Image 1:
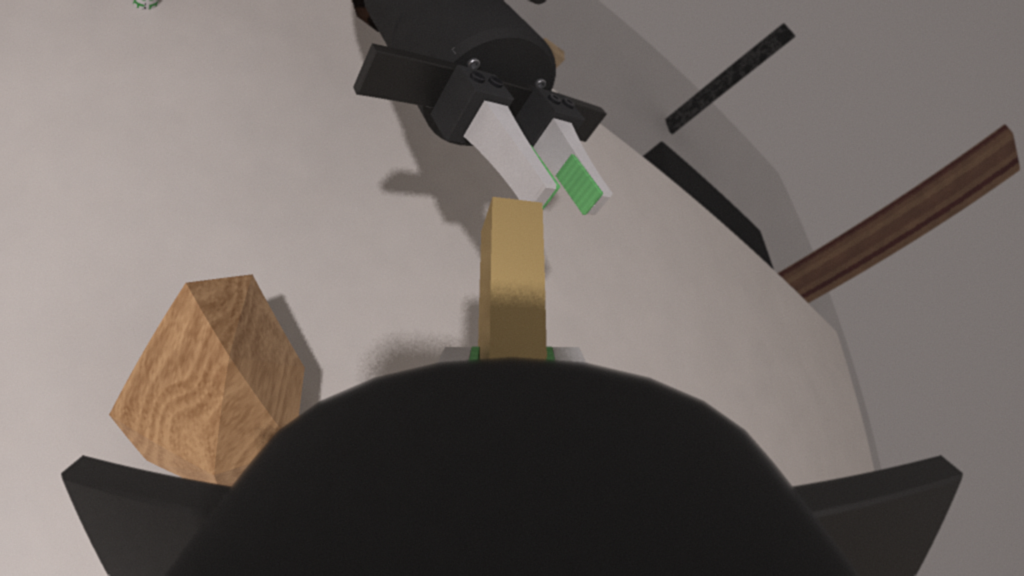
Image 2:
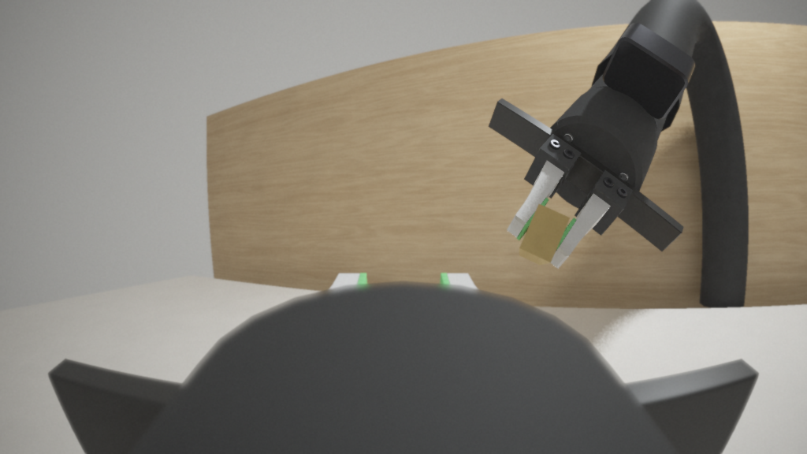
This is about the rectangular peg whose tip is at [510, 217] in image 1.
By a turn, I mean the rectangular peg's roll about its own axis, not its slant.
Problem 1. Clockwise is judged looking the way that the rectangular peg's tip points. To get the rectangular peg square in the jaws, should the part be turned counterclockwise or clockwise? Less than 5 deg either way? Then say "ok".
counterclockwise
